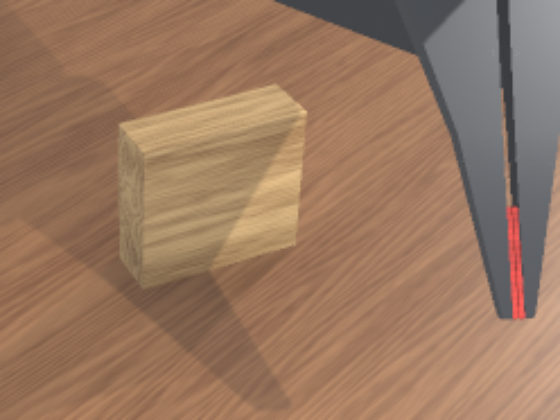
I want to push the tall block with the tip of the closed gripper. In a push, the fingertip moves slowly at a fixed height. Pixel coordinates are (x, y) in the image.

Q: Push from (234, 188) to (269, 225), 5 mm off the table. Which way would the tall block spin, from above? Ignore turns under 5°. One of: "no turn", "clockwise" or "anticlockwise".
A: clockwise
